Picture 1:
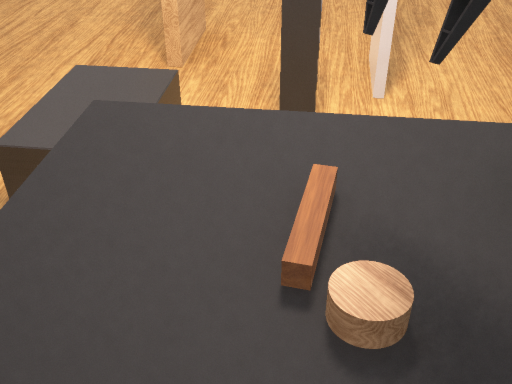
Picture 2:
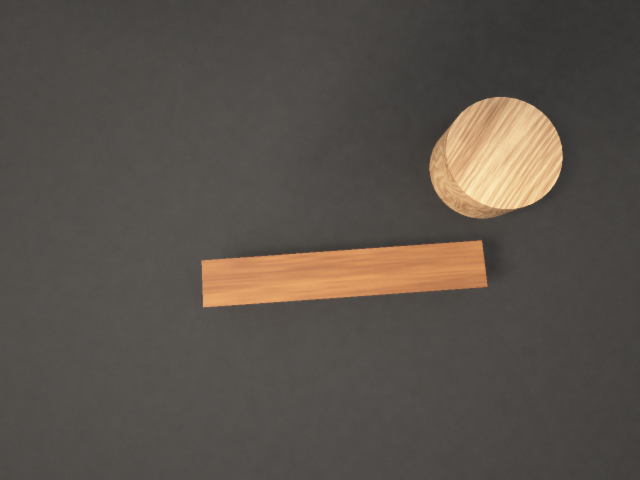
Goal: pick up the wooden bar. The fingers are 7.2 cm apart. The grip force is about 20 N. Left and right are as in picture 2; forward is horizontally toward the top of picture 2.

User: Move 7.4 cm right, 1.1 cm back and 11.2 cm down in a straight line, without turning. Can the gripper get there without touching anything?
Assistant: No.
